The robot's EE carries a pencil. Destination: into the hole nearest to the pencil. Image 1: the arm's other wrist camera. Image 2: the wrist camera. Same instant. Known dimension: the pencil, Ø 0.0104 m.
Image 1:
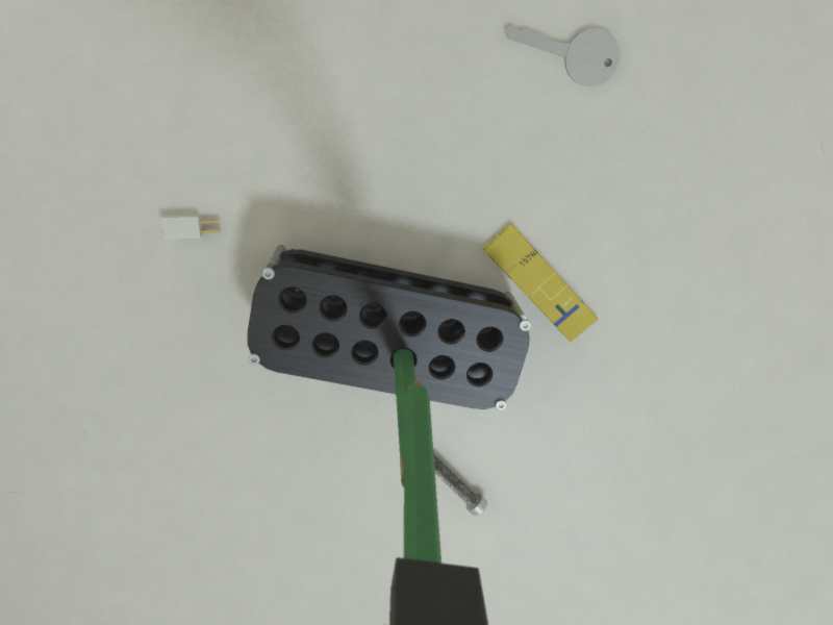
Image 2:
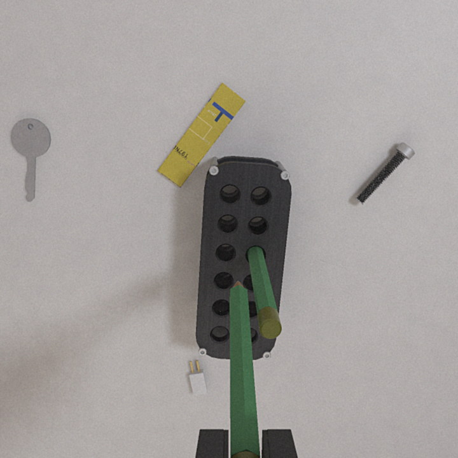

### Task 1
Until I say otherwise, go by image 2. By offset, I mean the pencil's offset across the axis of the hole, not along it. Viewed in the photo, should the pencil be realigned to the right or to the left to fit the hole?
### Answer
Left
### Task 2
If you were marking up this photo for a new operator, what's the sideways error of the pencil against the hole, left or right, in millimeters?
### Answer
Right, 6.4 mm
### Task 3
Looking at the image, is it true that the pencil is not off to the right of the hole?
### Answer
No
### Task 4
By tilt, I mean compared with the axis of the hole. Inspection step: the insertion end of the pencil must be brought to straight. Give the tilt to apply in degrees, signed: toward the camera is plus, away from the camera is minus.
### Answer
-3°
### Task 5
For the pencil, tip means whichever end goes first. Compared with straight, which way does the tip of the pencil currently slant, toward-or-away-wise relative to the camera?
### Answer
Toward the camera
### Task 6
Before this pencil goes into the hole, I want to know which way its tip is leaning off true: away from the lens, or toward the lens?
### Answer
Toward the lens
